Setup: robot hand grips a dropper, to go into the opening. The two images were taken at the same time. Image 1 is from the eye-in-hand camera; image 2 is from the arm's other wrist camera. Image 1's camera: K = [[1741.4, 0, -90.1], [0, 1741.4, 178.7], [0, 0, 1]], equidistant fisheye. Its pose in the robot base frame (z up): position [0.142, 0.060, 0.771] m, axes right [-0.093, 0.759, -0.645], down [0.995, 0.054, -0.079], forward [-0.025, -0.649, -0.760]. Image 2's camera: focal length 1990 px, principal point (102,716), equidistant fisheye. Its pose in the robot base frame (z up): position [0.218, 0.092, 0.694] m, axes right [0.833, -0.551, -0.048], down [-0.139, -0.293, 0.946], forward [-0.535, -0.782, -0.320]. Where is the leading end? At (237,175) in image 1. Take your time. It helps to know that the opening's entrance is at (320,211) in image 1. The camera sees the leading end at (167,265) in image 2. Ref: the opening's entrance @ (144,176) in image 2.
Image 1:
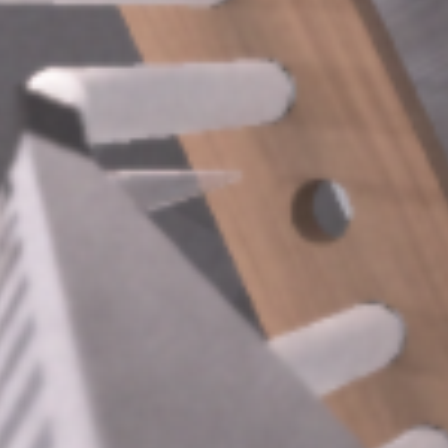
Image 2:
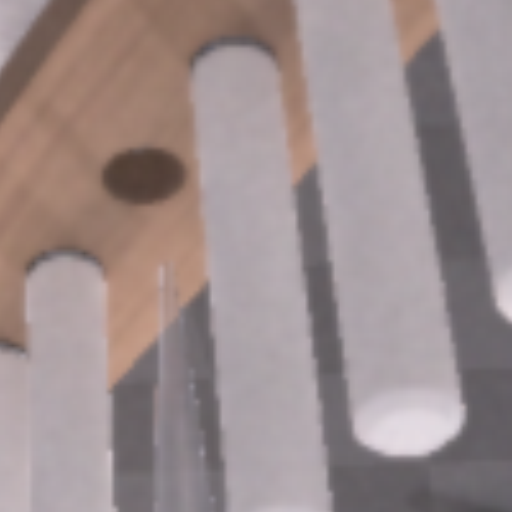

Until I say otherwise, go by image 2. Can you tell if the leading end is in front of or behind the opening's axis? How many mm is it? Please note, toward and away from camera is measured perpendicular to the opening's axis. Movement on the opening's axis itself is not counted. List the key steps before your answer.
Image 2: leading end at (167,265), opening at (144,176)
Image 1: leading end at (237,175), opening at (320,211)
Let g be the gap along the axis, d the offset away from image 2's camera, and s the offset to the right in image 2
s ≈ 1.5 mm
In image 2 it looks 8.4 mm out along the axis: 0.73 g + 0.68 d = 8.4
In image 1 it looks -6.3 mm across the axis (down is positive): -0.72 d + 0.7 s = -6.3
Solving: g = 2.0 mm, d = 10.2 mm
Answer: Behind, 10.2 mm
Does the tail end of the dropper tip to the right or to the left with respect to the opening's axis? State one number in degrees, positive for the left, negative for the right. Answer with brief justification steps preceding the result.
Leading end at (167,265)
20 mm back along its center line: (179,443)
If it were straight, that would be at (179,443)
The difference has a component of 0.0 px to the right
At about 11.65 px/mm, that's 0.0 / 11.65 = 0.0 mm
Its tail end leans asin(0.0 / 20) = 0° that way
Answer: 0
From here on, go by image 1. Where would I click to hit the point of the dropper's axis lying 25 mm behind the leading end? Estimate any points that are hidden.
(132,193)
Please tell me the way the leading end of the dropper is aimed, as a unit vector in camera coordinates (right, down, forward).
[0.59, -0.08, 0.81]
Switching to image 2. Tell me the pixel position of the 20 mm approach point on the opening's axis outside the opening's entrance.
(155,353)
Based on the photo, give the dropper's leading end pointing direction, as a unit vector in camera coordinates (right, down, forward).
[-0.03, -0.89, 0.46]
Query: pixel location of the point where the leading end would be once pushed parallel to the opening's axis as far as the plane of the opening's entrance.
(165,250)
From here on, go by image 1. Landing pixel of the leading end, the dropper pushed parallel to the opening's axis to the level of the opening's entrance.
(244,174)
